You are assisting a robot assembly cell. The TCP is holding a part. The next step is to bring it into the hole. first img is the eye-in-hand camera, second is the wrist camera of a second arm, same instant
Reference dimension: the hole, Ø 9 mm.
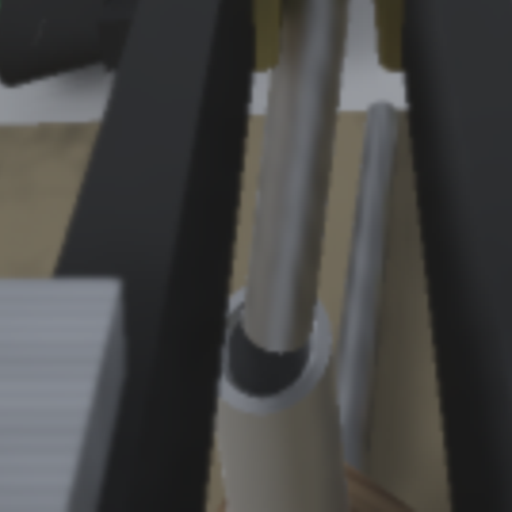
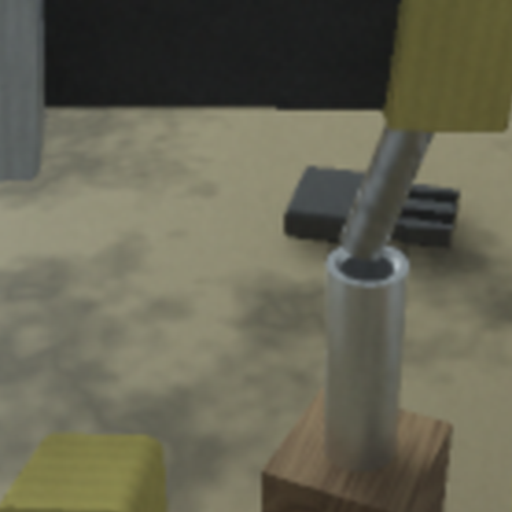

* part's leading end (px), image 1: (278, 321)
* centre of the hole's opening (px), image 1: (268, 341)
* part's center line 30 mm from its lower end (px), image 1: (310, 35)
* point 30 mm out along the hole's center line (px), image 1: (238, 113)
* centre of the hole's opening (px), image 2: (367, 263)
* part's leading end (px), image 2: (361, 244)
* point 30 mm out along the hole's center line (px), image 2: (374, 95)
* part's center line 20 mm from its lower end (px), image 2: (402, 146)
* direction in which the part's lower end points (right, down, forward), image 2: [-0.29, 0.73, 0.62]
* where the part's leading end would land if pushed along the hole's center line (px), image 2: (361, 269)
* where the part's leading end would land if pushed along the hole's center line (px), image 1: (282, 355)

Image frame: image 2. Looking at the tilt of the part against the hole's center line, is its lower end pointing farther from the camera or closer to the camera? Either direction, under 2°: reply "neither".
farther

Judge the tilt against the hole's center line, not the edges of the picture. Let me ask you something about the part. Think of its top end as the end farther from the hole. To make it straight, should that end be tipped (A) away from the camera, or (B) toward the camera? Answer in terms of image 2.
A

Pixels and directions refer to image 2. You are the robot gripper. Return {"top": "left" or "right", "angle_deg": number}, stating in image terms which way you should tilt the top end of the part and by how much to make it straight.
{"top": "left", "angle_deg": 16}

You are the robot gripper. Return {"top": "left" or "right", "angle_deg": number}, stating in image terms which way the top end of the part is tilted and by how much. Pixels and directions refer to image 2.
{"top": "right", "angle_deg": 16}

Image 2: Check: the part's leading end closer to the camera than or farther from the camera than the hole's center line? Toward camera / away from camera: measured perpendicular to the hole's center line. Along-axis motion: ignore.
closer

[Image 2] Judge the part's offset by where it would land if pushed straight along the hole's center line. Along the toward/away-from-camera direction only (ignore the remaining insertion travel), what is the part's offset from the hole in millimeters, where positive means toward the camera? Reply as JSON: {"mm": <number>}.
{"mm": 2}
